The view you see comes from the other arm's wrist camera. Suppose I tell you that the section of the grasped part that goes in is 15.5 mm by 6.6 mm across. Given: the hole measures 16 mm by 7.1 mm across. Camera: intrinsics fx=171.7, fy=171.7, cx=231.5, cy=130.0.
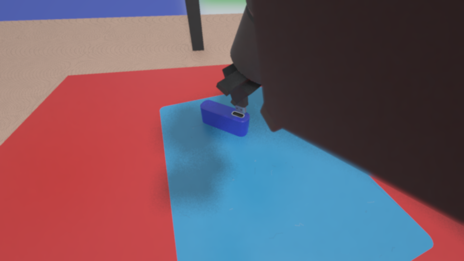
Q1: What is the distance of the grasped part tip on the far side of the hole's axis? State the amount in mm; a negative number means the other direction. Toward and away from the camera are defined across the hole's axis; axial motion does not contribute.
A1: -1
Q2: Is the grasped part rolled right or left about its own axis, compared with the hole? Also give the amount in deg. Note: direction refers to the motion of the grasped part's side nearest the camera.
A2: Hard to tell from this view: somewhere between 35° left and 3° left. A closer look or another angle would help.
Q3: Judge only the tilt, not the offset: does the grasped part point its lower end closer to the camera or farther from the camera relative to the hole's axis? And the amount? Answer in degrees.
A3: Hard to tell from this view: somewhere between 9° closer and 19° farther. I'd look again from closer, or from another side.
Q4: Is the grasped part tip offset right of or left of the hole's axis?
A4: right
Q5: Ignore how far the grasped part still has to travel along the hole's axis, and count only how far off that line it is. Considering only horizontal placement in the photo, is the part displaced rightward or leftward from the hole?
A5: It's displaced rightward.
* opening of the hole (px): (238, 114)
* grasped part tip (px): (240, 111)
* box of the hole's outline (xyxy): [232, 111, 243, 117]
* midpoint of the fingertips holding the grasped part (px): (239, 99)
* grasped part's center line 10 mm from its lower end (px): (240, 104)
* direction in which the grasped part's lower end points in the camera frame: [0.11, 0.73, 0.68]
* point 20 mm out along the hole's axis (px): (238, 102)
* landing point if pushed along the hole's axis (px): (240, 115)
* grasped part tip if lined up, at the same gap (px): (238, 110)
